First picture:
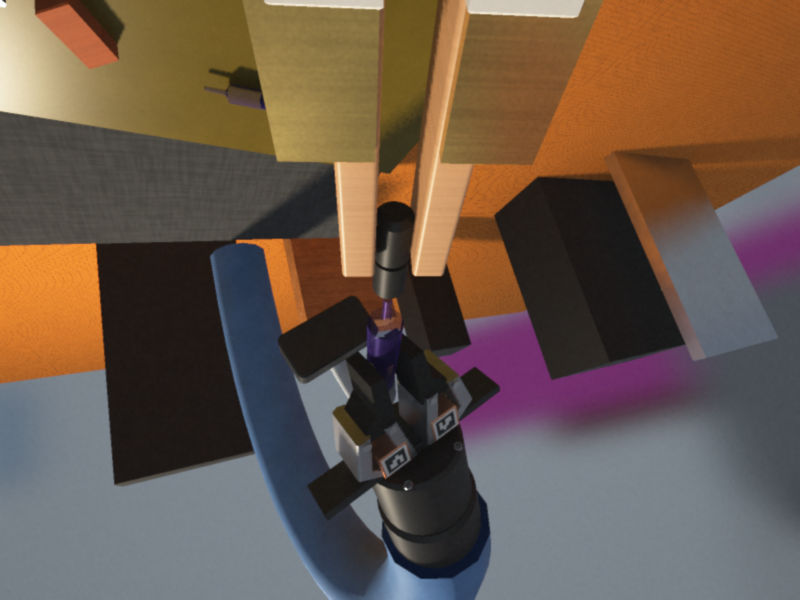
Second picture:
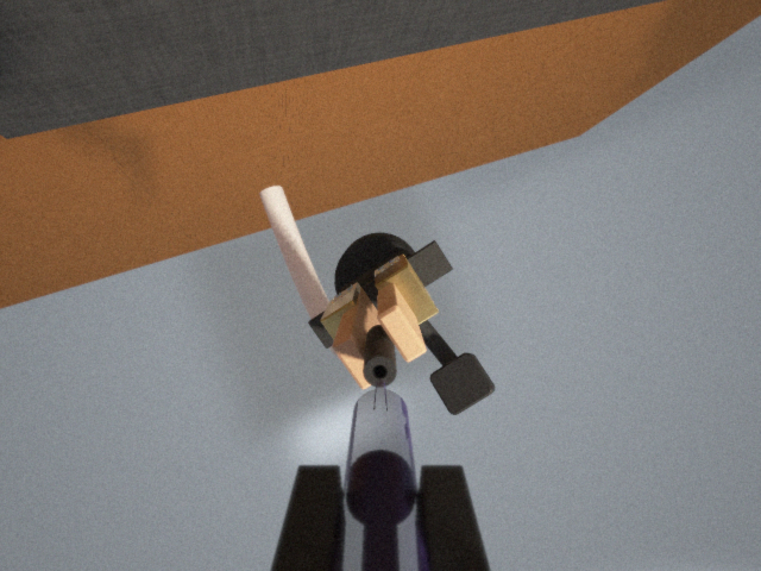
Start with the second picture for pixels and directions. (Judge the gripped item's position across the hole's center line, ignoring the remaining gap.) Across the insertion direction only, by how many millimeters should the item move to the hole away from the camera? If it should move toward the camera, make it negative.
-0.6 mm
